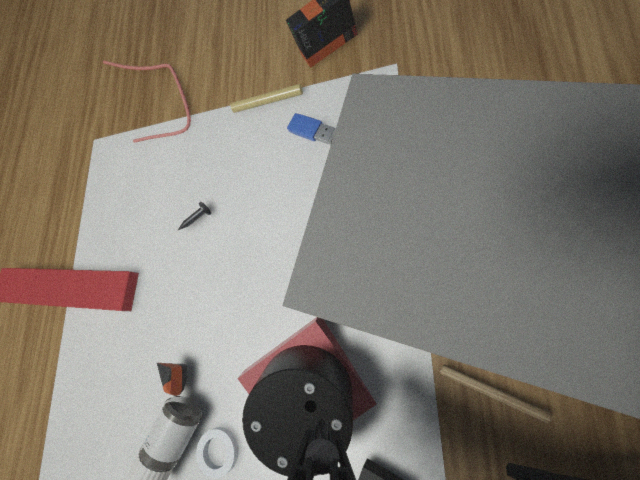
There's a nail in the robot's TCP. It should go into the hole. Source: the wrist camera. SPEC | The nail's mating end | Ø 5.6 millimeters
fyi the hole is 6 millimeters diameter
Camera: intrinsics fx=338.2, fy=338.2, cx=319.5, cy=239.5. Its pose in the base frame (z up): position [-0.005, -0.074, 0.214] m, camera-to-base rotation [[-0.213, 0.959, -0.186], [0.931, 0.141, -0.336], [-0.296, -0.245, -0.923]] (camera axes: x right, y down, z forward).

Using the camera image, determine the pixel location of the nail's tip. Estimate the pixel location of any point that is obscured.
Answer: [322, 419]
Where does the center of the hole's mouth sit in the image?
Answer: [310, 406]
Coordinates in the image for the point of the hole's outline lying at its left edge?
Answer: [304, 405]
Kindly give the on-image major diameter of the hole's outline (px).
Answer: 13 px
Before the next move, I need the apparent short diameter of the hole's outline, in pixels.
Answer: 12 px
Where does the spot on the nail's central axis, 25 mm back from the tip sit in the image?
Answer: [322, 452]
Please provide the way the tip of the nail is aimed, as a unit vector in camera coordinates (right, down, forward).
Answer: [0.01, 0.05, 1.00]
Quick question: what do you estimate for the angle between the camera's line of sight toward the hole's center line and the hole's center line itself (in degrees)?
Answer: 29°
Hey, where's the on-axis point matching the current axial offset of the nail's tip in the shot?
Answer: [307, 421]
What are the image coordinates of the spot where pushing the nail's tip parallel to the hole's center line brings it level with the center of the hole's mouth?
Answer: [324, 404]
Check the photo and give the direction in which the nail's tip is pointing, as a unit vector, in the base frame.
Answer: [-0.14, -0.32, -0.94]
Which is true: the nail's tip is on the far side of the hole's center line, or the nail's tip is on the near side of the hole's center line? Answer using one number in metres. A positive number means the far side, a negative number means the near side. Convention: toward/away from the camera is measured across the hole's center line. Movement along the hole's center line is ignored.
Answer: -0.003
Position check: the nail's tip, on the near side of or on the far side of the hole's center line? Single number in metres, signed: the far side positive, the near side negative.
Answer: -0.003
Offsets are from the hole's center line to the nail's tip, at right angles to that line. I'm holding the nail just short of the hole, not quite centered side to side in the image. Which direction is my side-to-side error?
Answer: Rightward.
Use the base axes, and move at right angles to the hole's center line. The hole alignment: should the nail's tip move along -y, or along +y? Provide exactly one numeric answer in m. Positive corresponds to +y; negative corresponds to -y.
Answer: -0.006
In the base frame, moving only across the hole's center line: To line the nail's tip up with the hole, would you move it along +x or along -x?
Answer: +x
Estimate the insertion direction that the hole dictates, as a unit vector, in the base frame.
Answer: [-0.24, -0.25, -0.94]
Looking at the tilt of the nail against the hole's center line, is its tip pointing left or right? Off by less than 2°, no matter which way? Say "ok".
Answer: Left
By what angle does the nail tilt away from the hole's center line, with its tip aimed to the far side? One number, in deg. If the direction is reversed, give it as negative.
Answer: 6
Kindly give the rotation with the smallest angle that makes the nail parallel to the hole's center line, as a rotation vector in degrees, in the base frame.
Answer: [4, 5, -2]
